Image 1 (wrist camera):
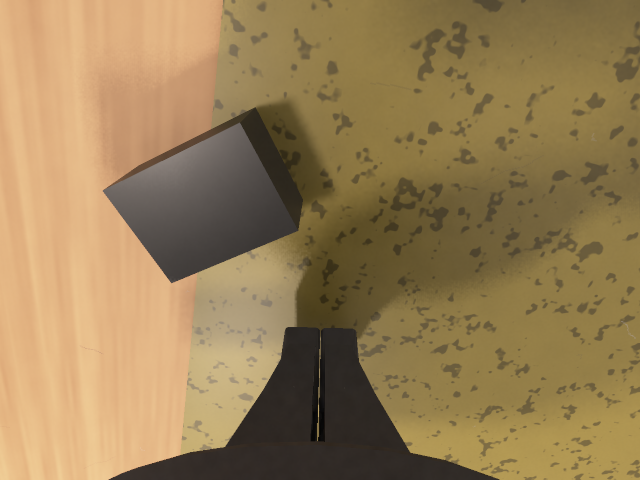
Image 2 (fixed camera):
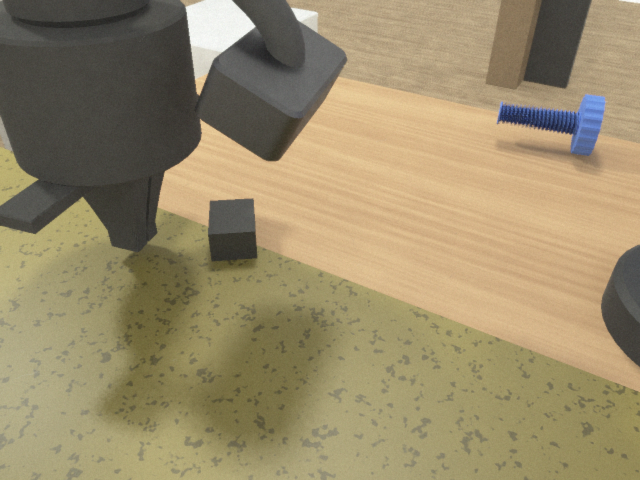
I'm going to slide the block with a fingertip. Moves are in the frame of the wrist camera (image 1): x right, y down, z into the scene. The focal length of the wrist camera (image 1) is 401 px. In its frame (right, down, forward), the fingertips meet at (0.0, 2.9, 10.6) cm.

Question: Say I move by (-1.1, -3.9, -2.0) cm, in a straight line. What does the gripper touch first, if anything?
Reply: The block
